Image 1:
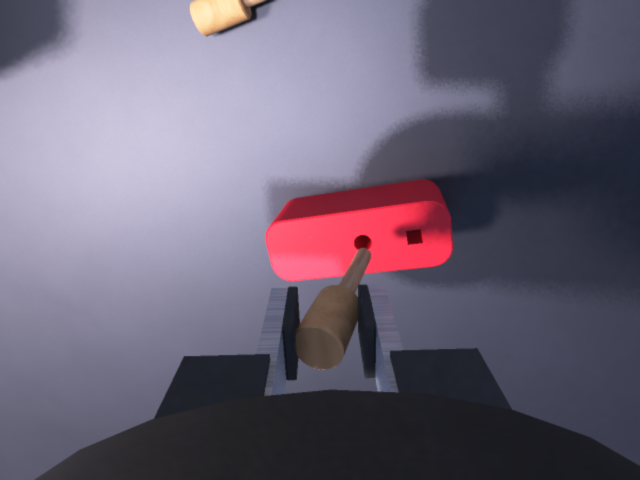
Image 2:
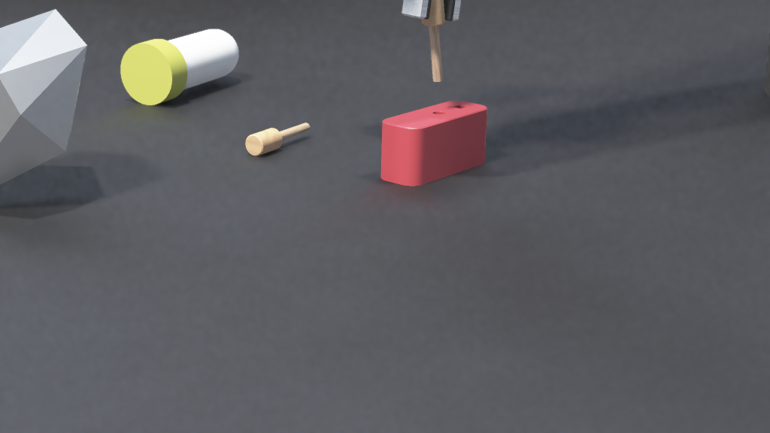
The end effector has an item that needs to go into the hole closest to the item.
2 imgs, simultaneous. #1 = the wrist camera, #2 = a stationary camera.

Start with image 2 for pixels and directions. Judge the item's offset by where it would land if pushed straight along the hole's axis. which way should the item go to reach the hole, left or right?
right
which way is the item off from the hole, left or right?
left
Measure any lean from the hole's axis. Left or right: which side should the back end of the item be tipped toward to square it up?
Right
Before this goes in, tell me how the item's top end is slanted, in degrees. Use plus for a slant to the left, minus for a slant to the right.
+6°
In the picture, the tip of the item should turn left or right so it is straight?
left
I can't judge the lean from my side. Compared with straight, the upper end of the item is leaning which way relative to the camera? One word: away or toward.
toward
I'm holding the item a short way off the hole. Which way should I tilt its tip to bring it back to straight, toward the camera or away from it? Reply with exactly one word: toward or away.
toward
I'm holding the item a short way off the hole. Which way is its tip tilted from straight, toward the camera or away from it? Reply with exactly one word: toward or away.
away
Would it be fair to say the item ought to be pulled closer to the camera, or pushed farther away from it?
pulled
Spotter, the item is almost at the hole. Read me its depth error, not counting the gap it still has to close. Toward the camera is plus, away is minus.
-2.4 mm
